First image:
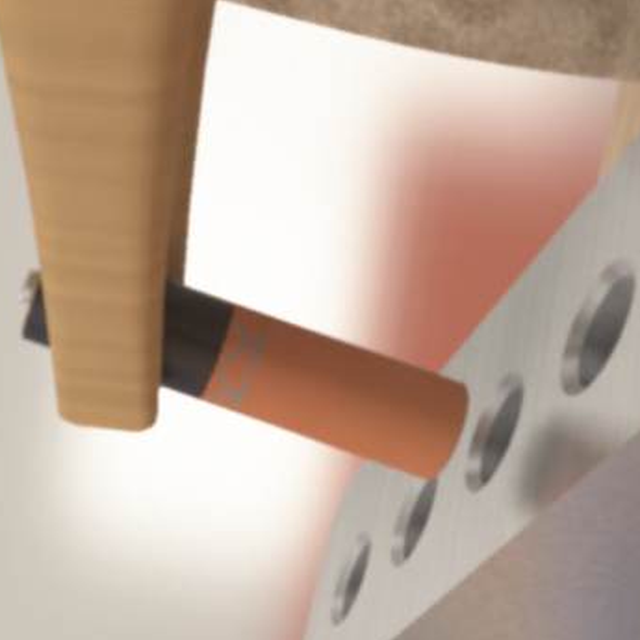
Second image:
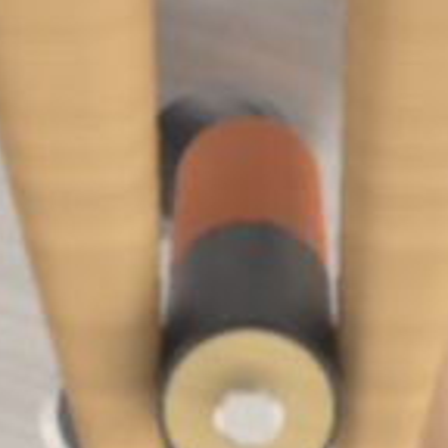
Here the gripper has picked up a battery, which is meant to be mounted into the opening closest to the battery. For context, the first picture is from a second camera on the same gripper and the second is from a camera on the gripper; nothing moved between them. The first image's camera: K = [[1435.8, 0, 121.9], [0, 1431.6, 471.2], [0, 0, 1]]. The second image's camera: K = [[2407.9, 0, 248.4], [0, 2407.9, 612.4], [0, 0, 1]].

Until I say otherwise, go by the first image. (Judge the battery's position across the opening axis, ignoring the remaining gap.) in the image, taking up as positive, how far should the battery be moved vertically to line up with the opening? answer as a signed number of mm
+1.6 mm
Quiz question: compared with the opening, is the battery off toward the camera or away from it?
Toward it
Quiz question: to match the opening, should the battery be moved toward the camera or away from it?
Away from it
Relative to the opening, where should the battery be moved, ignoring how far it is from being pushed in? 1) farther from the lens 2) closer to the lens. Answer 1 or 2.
1
